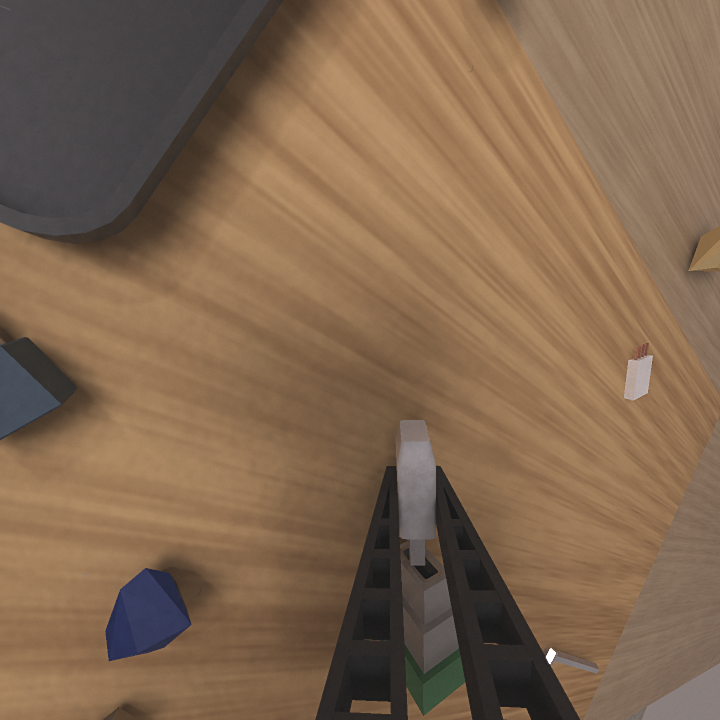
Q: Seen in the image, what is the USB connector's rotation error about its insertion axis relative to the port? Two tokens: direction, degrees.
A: clockwise 32
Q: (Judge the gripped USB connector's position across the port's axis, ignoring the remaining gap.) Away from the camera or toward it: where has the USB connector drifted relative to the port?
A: Toward it
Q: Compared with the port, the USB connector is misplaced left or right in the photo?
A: Left
